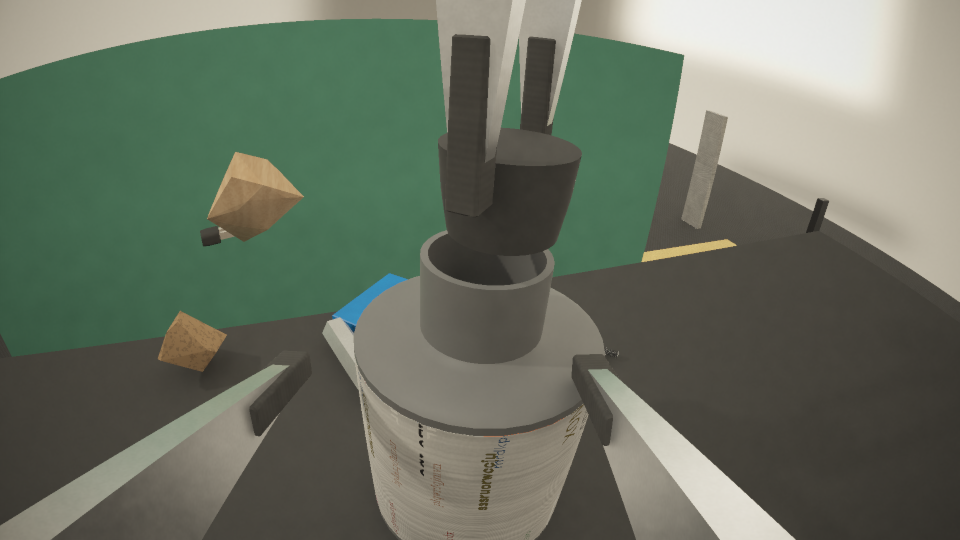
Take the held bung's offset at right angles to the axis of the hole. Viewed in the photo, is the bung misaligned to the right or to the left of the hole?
Right
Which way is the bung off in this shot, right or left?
It's off to the right.
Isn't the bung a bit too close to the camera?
Yes
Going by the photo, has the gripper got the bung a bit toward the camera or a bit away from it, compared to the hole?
A bit toward the camera, 3.5 mm.
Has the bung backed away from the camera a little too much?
No
